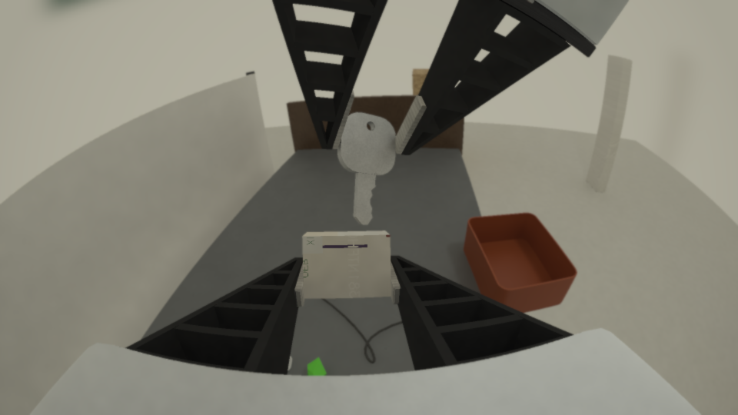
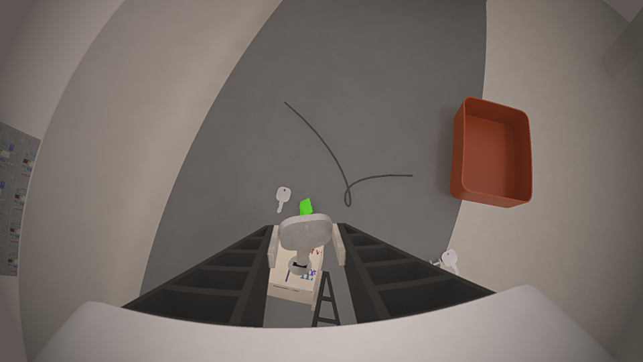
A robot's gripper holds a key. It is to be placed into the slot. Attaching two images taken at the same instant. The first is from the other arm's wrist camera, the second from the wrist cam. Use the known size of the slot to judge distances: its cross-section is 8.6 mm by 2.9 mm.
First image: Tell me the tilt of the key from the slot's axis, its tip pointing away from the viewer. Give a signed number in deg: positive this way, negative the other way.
+3.1
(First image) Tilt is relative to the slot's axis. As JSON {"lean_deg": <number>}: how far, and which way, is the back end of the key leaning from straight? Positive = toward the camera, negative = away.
{"lean_deg": 3.1}
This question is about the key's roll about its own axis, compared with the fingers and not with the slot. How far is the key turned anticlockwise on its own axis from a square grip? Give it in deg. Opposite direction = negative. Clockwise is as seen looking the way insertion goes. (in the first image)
+8.7
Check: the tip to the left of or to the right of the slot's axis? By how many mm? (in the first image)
2.5 mm right
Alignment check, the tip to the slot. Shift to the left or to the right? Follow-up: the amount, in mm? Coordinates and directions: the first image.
2.5 mm left
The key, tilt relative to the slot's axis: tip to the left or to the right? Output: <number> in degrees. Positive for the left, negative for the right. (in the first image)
+4.3
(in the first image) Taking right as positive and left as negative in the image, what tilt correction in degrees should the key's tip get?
4.3°
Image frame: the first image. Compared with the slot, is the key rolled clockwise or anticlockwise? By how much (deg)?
23.6° anticlockwise
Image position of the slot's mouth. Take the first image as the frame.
[357, 231]
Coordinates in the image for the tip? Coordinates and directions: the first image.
[363, 224]
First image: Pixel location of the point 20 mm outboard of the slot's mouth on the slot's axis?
[356, 182]
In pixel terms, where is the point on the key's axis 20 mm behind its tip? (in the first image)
[366, 175]
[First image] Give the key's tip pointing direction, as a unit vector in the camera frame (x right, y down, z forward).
[-0.05, 1.00, -0.04]
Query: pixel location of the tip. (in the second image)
[303, 263]
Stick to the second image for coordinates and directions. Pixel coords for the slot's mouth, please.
[299, 265]
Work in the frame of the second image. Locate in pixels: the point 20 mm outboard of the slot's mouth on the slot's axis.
[298, 246]
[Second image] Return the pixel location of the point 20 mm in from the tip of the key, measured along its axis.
[304, 246]
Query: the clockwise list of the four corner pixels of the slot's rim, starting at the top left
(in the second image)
[293, 261], [307, 264], [306, 268], [292, 265]
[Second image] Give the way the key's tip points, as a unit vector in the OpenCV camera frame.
[-0.09, 0.71, 0.70]
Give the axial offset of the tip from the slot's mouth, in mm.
2.8
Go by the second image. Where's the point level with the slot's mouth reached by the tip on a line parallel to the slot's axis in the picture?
[303, 265]
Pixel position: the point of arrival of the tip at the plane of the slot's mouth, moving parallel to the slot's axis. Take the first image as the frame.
[363, 231]
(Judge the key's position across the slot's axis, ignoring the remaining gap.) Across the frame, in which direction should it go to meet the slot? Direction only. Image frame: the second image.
left
